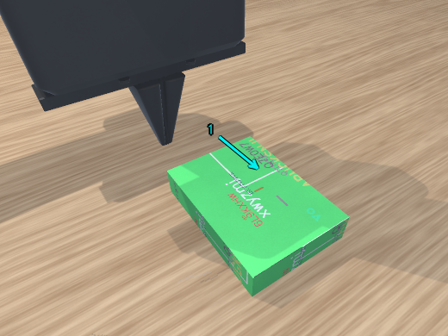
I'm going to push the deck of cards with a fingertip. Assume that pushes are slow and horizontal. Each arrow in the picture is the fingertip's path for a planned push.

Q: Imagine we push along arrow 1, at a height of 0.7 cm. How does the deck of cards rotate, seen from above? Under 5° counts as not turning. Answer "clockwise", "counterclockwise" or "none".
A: clockwise
